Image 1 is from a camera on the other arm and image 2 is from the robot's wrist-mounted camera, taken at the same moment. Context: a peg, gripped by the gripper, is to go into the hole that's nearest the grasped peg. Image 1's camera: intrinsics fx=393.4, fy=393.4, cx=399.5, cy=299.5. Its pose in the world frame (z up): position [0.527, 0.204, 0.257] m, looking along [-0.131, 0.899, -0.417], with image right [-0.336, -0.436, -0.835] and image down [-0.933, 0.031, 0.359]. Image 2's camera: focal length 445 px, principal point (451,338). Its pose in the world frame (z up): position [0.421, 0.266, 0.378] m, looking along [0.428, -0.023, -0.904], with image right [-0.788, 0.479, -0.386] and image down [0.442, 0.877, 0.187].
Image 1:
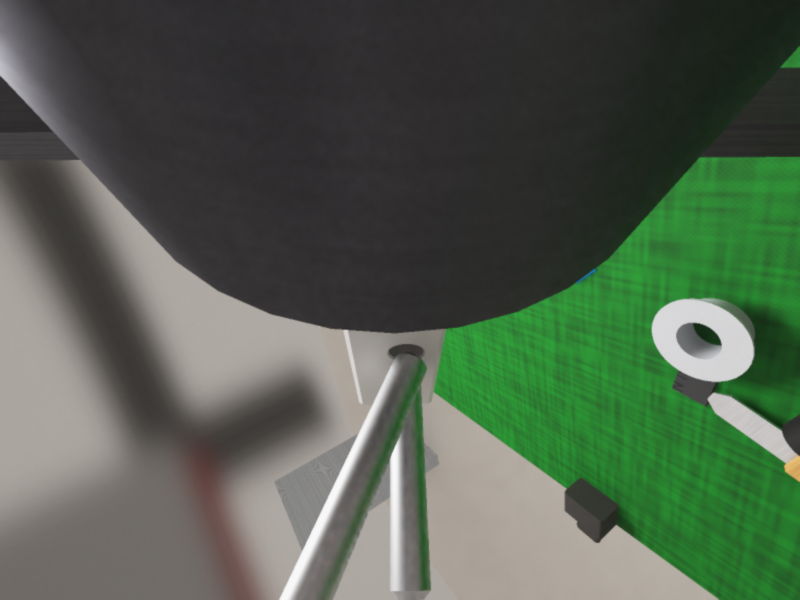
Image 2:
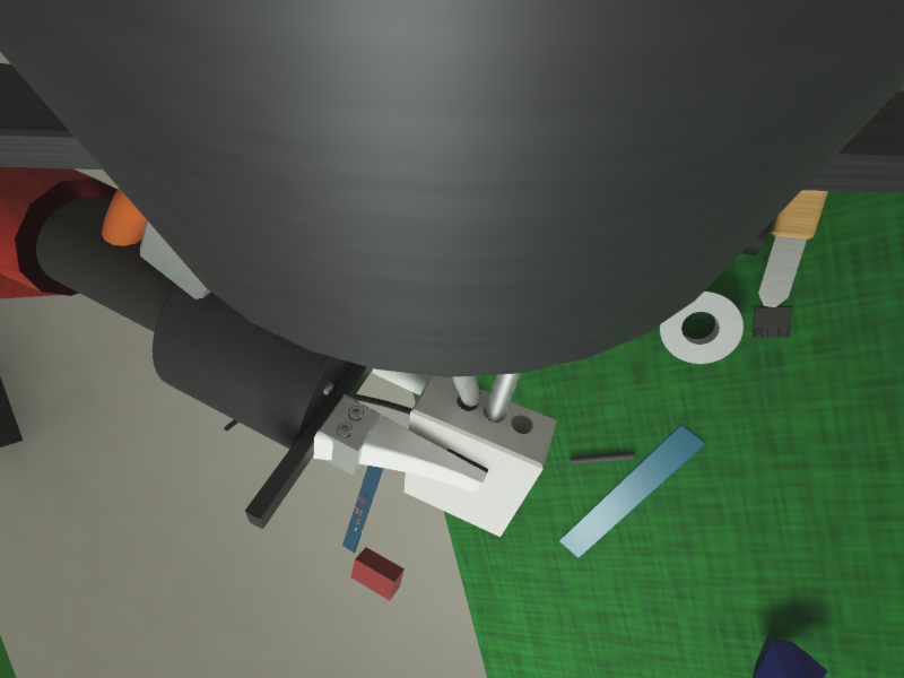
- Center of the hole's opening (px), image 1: (406,353)
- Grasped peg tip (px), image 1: (413,359)
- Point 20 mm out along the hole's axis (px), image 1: (408,439)
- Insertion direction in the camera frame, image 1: [-0.02, -0.82, 0.57]
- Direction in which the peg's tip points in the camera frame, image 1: [0.38, -0.71, 0.59]
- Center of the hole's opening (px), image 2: (467,401)
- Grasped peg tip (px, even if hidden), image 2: (471,397)
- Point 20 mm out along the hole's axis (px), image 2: (475,371)
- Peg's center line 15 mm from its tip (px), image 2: (468,387)
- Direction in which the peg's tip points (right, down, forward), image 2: [0.12, 0.36, 0.93]
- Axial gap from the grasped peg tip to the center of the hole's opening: 1.3 mm
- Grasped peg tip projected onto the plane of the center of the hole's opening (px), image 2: (470,398)
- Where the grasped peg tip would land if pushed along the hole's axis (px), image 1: (413,354)
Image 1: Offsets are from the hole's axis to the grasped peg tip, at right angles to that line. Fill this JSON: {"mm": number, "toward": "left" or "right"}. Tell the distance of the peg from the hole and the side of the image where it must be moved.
{"mm": 1.6, "toward": "left"}
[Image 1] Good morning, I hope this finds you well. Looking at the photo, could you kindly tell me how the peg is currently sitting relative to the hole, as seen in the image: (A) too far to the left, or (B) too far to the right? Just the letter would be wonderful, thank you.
B
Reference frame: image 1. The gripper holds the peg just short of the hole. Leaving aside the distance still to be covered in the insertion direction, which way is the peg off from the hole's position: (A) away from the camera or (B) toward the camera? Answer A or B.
A
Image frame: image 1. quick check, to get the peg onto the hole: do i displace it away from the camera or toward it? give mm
toward the camera, 0.8 mm
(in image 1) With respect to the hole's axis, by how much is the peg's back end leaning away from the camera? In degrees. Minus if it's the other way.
-6
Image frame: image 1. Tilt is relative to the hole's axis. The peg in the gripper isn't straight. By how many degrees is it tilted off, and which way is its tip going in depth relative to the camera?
6°, tip away from the camera
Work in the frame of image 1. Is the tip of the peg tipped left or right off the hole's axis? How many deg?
Right, 23°
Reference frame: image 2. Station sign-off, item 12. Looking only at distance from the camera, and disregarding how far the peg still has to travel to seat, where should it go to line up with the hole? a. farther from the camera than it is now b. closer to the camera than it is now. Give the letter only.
b
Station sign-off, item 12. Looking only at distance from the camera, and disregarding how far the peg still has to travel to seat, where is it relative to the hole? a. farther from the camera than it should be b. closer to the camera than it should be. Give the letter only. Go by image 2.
a
